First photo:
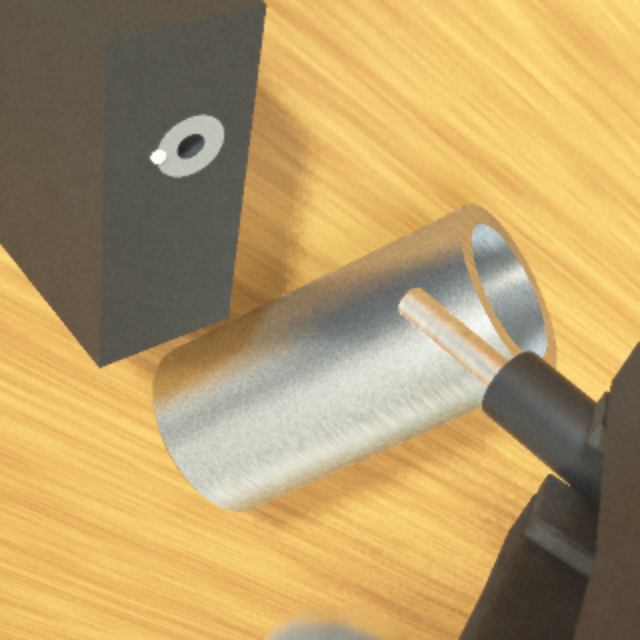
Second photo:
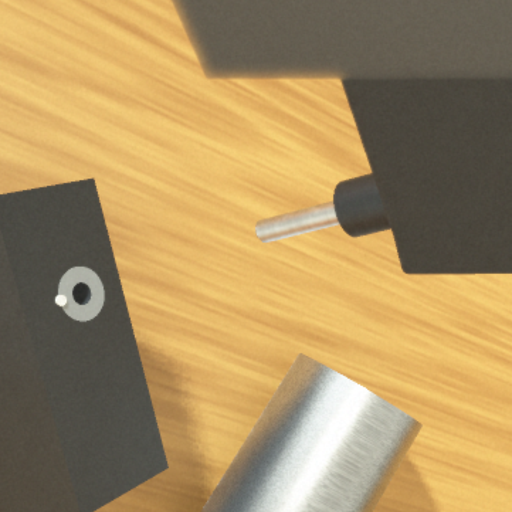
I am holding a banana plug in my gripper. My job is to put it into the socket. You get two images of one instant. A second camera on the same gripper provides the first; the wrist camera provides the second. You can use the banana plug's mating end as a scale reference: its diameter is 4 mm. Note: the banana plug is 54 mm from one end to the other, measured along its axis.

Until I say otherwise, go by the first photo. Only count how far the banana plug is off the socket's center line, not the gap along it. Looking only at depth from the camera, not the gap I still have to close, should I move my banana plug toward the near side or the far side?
Toward the far side.
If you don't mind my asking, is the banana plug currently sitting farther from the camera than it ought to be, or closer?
closer
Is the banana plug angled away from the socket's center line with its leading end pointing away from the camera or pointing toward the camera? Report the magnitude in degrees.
Away, 2.3 deg
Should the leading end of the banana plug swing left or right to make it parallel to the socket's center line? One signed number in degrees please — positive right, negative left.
6.2
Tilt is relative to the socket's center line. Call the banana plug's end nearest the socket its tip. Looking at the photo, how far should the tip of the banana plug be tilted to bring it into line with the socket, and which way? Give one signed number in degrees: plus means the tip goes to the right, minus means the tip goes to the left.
6.2°
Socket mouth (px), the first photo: (190, 146)
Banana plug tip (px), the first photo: (407, 298)
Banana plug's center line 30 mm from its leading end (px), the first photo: (583, 443)
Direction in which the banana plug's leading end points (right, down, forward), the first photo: [-0.73, -0.58, 0.36]
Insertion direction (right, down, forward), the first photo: [-0.66, -0.67, 0.33]
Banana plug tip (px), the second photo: (260, 232)
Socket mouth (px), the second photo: (81, 293)
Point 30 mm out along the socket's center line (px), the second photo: (204, 281)
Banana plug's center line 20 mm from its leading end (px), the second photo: (360, 206)
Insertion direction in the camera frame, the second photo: [-0.90, 0.07, 0.44]
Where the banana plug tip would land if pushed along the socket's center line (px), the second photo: (88, 253)
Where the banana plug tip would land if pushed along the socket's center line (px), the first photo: (220, 99)
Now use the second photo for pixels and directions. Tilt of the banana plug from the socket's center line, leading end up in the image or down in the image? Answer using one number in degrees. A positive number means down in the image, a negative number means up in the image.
6.0
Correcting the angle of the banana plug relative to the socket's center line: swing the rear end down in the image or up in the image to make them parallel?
Down
